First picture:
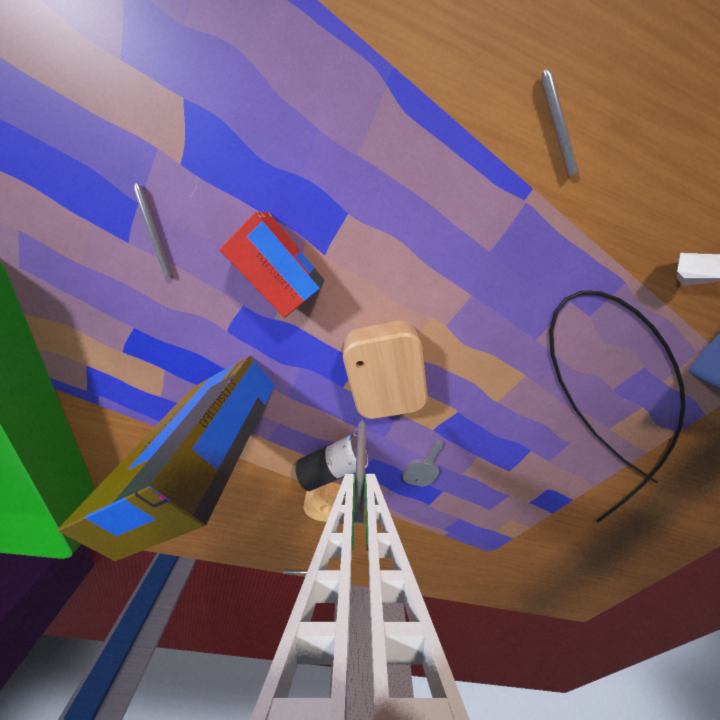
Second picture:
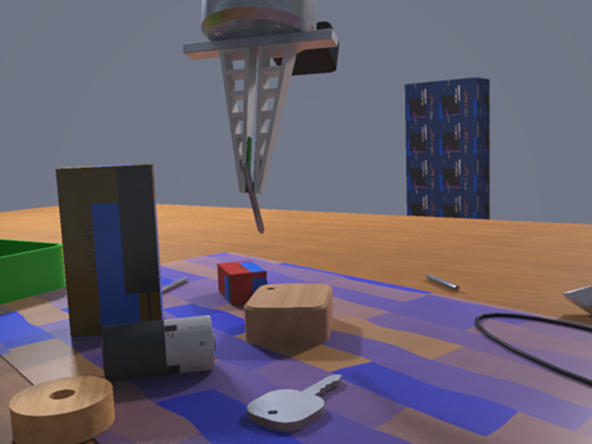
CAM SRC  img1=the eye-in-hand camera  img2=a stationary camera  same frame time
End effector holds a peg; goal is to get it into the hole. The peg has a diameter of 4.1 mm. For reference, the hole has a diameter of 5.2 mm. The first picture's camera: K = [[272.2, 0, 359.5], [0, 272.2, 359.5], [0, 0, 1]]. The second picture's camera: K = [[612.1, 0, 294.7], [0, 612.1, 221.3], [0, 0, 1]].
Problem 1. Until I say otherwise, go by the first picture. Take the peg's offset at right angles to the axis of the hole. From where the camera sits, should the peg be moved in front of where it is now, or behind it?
in front

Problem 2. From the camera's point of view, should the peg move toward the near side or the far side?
Toward the near side.

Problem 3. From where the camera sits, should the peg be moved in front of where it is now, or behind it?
in front

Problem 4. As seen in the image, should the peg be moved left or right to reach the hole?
Left

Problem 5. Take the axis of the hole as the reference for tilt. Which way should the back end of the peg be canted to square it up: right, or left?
It should be canted right.

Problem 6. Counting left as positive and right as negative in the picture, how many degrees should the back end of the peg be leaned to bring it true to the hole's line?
-2°

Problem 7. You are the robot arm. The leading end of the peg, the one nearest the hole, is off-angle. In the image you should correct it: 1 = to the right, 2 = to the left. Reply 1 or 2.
2

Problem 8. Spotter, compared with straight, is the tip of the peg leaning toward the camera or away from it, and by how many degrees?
Toward the camera, 21°
